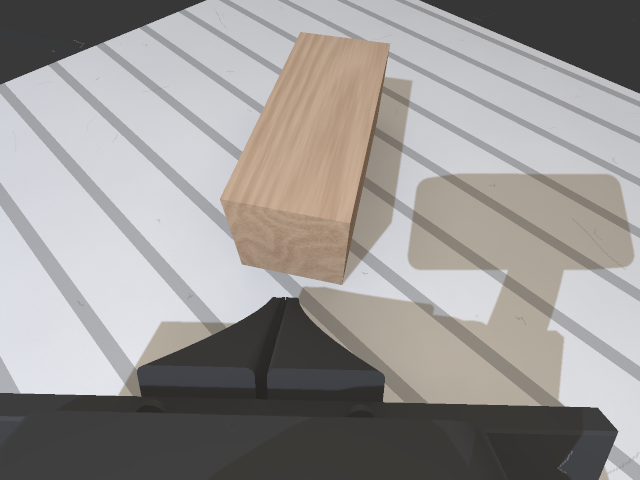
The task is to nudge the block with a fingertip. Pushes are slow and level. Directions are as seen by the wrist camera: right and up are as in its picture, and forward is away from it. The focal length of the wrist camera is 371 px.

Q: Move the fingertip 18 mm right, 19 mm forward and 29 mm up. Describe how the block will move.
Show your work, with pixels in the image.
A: The push goes from (285, 318) to (341, 222).
In the image, it goes mostly up.
The center of mass is at (319, 148). Projected to the push's height, it's at (319, 164).
The push's line passes right of the center of mass.
Pushing up, right of the center of mass, turns it counterclockwise.
Answer: It slides, and turns counterclockwise by about 10° (seen from above).

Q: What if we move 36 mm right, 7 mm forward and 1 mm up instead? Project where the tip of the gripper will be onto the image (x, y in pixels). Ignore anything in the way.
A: (403, 309)

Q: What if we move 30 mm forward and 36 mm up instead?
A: (293, 205)

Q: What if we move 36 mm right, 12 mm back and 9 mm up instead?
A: (417, 292)
